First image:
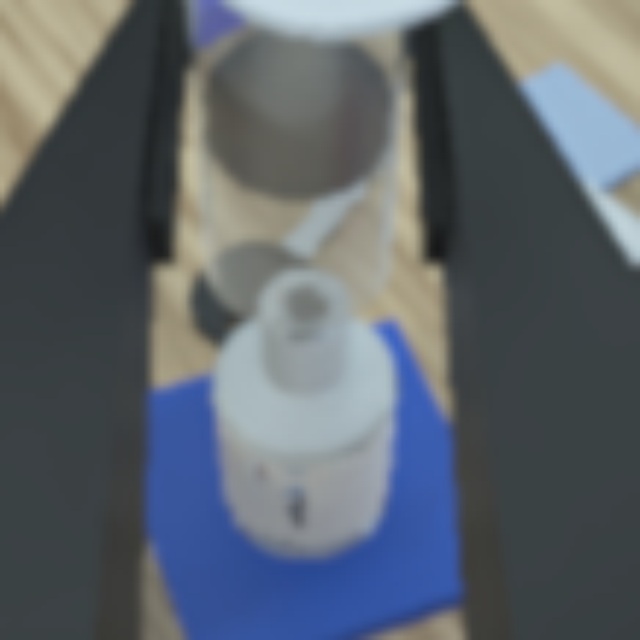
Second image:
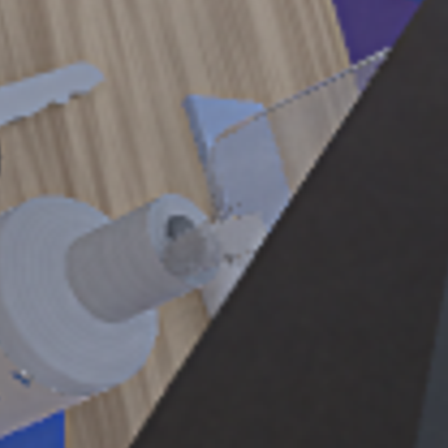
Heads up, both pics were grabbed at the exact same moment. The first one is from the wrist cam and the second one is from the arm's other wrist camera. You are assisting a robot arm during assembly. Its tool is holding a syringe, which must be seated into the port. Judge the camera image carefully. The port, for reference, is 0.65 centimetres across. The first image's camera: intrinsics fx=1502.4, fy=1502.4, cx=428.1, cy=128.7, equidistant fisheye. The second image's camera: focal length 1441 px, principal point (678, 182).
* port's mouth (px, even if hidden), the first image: (304, 304)
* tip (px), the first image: (297, 327)
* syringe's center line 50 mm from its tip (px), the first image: (298, 53)
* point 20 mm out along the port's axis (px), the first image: (305, 206)
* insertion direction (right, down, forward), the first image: [-0.06, 0.68, 0.73]
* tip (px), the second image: (176, 259)
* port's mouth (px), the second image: (185, 239)
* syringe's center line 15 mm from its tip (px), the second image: (274, 214)
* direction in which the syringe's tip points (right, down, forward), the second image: [-0.87, 0.36, 0.34]
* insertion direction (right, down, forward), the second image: [-0.87, 0.37, 0.33]
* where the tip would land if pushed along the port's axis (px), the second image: (173, 260)
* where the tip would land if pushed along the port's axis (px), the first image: (297, 329)

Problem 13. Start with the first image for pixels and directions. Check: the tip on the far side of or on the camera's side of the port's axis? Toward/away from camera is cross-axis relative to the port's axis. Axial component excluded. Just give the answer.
camera's side

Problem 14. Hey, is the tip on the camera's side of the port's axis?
yes

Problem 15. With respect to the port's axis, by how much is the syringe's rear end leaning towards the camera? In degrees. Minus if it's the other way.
1

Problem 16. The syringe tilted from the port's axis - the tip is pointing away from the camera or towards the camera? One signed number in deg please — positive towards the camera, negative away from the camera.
-1
